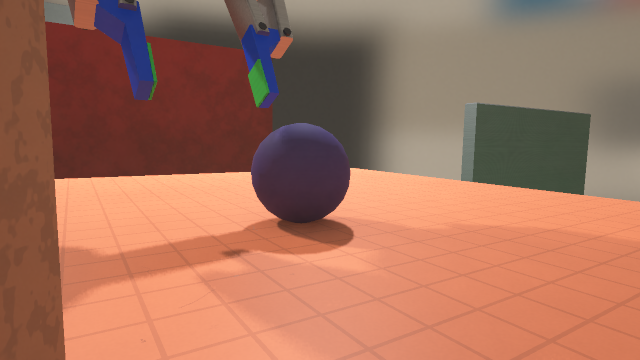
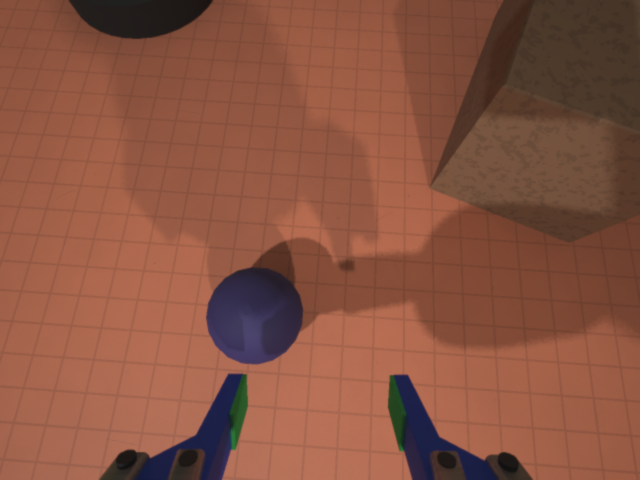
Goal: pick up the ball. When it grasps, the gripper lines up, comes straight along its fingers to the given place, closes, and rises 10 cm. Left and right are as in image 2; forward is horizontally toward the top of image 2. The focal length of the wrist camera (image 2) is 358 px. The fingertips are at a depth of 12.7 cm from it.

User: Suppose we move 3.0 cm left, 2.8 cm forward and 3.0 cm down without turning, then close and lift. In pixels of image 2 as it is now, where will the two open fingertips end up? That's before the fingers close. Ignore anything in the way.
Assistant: (197, 315) and (306, 316)

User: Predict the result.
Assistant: It's held firmly, and lifts cleanly.
